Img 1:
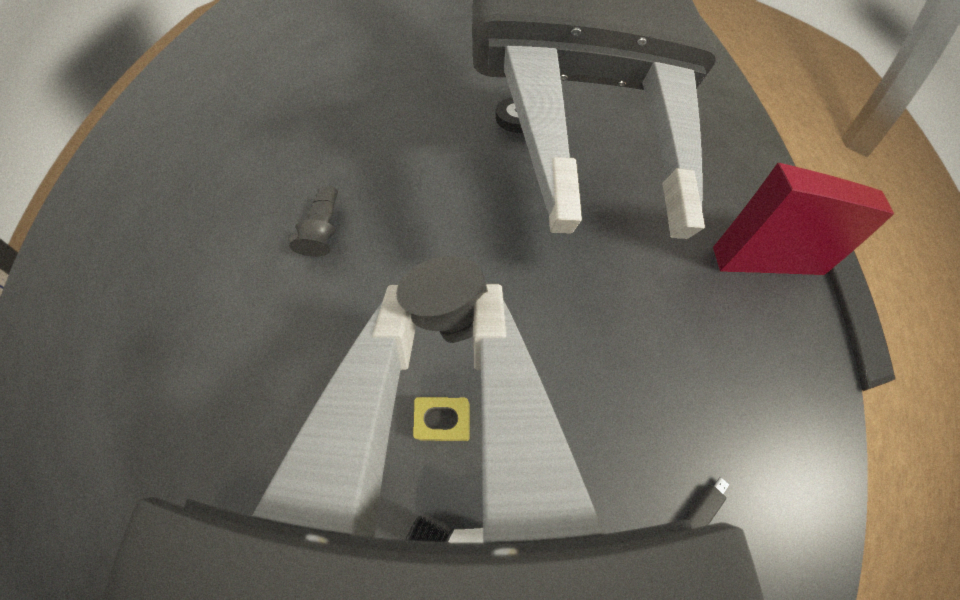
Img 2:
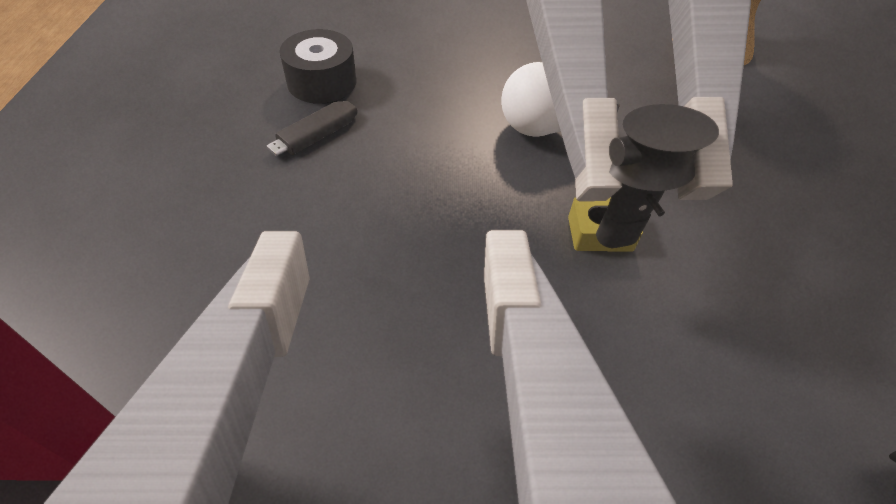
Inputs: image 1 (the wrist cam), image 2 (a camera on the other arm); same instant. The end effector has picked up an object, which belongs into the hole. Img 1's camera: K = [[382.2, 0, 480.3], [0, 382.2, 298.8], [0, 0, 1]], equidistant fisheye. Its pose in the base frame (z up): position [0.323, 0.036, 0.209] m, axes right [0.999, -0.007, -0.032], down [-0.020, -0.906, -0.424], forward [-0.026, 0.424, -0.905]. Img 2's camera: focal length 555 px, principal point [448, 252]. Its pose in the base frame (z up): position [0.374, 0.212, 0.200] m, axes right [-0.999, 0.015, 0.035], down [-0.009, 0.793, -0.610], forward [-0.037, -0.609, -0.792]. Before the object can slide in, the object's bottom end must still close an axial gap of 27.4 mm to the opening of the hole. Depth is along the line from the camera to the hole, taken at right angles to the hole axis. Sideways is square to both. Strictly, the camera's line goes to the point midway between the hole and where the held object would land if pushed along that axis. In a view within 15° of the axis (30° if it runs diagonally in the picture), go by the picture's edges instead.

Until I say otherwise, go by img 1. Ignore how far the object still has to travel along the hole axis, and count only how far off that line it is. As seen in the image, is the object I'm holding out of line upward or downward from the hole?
upward

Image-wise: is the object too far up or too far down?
Too far up

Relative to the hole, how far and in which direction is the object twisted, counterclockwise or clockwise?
It's twisted 16° counterclockwise.

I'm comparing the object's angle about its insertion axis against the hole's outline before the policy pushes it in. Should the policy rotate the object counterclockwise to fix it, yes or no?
No.

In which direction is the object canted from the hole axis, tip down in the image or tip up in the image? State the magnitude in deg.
2° up

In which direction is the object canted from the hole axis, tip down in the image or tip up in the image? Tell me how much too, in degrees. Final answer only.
2° up

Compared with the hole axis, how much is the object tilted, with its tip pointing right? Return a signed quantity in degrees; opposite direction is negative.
3

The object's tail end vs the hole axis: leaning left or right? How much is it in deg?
3° left

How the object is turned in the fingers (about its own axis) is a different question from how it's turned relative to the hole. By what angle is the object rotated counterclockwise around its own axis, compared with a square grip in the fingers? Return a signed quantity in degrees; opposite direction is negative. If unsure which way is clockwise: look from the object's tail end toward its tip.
16
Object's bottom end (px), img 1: [459, 331]
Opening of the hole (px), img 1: [440, 418]
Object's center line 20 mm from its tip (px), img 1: [451, 314]
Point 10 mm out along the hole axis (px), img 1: [437, 415]
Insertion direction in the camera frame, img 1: [0.03, 0.42, 0.91]
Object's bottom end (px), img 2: [616, 236]
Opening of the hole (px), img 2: [607, 215]
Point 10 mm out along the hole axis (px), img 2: [614, 198]
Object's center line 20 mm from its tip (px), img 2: [637, 195]
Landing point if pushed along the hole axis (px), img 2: [596, 282]
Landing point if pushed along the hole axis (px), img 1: [463, 350]
